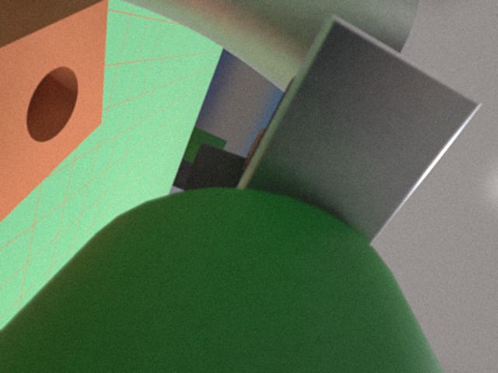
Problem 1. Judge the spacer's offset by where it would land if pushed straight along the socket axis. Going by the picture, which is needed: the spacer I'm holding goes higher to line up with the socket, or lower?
higher
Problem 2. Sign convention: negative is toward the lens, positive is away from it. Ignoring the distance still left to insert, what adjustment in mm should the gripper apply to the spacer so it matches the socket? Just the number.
1.4
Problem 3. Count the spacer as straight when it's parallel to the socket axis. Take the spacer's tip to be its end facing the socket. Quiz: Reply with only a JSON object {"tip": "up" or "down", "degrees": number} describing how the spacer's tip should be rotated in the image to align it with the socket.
{"tip": "up", "degrees": 4}
